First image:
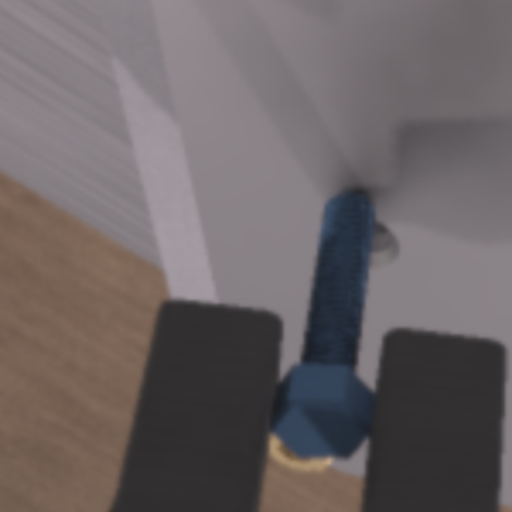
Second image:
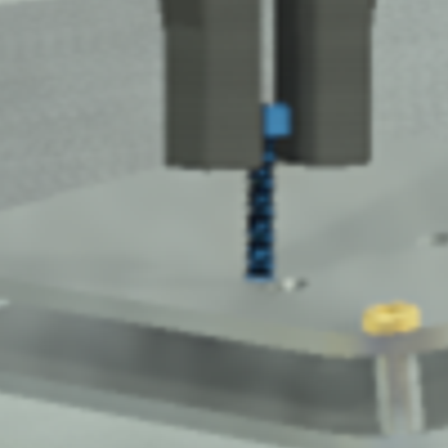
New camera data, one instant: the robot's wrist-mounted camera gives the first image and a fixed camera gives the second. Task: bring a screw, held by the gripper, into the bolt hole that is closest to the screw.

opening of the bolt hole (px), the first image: (361, 241)
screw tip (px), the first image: (349, 210)
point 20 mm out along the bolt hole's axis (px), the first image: (282, 455)
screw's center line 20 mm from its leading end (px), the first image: (320, 425)
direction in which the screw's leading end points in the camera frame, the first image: [0.07, -0.73, 0.68]
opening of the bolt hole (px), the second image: (284, 285)
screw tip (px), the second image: (260, 279)
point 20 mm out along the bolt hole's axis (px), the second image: (266, 121)
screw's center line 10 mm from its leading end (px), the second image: (260, 195)
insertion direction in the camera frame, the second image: [0.11, 0.97, 0.22]
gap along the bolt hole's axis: 0.5 mm
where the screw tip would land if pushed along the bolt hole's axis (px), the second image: (260, 283)
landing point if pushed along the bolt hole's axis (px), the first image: (351, 206)

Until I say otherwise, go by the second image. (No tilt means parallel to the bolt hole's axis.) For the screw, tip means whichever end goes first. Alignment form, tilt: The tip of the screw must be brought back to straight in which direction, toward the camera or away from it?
The tip must be brought back 8° away from the camera.

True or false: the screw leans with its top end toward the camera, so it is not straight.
False

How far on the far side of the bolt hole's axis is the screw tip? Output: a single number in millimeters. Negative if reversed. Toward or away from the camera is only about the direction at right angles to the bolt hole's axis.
2.7

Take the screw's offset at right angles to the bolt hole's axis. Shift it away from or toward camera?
Toward

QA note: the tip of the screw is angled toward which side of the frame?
Left

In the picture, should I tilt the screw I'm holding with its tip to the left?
No

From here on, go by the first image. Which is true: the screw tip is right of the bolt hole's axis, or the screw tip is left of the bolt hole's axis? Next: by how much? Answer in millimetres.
left, 1.6 mm

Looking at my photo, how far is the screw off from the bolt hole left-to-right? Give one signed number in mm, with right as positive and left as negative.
-1.6 mm
